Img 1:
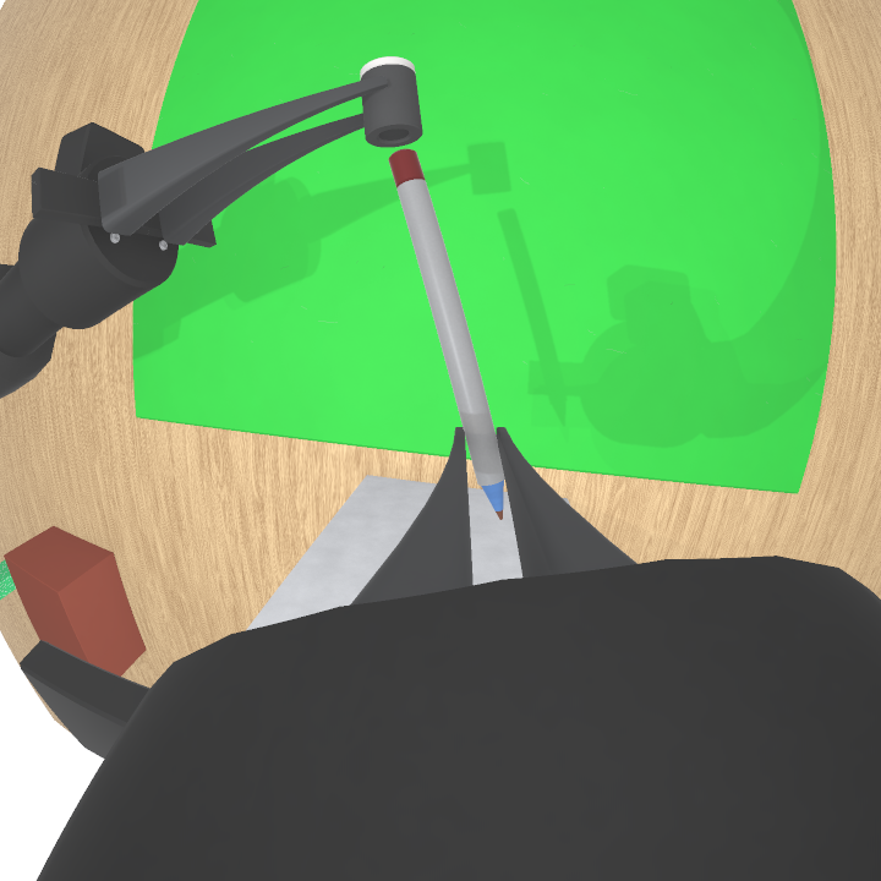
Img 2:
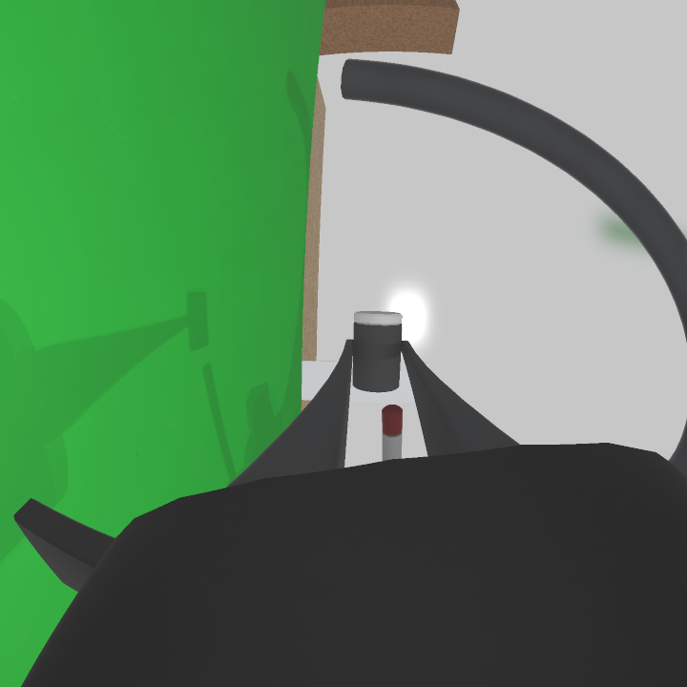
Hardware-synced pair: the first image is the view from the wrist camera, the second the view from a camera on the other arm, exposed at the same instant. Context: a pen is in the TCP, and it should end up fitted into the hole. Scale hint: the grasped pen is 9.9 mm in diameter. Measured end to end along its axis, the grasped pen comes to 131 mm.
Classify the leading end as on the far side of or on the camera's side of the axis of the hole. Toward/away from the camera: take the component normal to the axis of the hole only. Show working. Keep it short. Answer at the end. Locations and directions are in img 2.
Img 2: leading end at [392, 408], hole at [375, 385]
Img 1: leading end at [402, 154], hole at [394, 136]
Let g be the gap along the axis, d the offset away from img 2's camera, and s the offset to the right in img 2
s ≈ 8.1 mm
In img 2 it looks 10.5 mm out along the axis: 0.96 g - 0.28 d + 0.01 s = 10.5
In img 1 it looks 2.0 mm across the axis (right is positive): 0.98 d - 0.19 s = 2.0
Solving: g = 11.9 mm, d = 3.6 mm
So: Far side
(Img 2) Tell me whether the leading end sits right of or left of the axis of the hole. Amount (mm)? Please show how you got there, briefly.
Leading end at [392, 408], hole at [375, 385]
Gap along the axis ≈ 11.9 mm
Pushed straight in, it lands at [393, 384]
Its miss has a component of 17.9 px right
Scale that way ≈ 2.2 px/mm
Offset = 17.9 / 2.2 = 8.1 mm
So: Right, 8.1 mm
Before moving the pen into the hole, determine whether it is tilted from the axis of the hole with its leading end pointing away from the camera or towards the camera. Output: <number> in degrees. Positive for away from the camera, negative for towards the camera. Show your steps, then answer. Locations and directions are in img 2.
Leading end at [392, 408]
20 mm back along its center line: [392, 442]
If it were straight, that would be at [389, 446]
The difference has a component of 3.0 px away from the camera
At about 0.9 px/mm, that's 3.0 / 0.9 = 3.3 mm
Its tail end leans asin(3.3 / 20) = 9° that way, so its leading end points towards the camera
So: -9
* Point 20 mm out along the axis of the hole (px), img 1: [399, 183]
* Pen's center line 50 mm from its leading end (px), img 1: [440, 286]
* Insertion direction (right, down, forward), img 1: [-0.11, -0.95, -0.28]
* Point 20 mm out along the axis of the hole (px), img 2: [373, 426]
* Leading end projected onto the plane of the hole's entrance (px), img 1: [398, 125]
